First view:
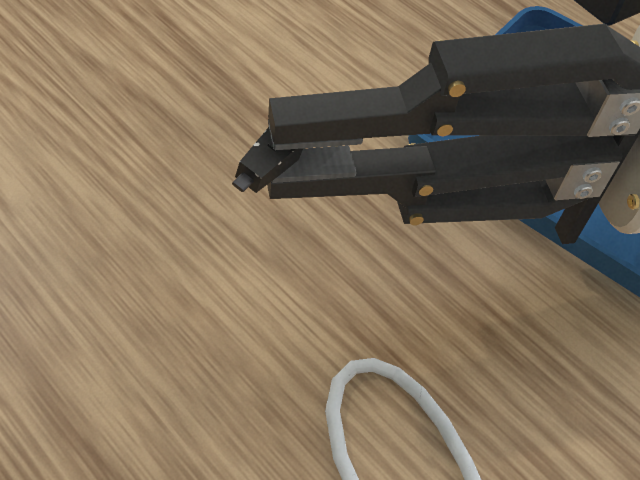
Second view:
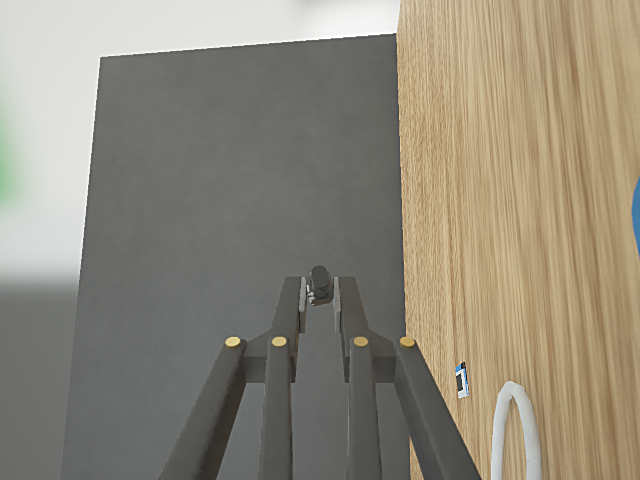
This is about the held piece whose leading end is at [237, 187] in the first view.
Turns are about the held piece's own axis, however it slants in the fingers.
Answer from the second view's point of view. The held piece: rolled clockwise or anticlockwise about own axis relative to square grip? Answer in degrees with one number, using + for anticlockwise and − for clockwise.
12
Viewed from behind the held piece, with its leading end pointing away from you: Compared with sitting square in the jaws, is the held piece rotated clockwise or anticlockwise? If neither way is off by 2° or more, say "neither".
anticlockwise
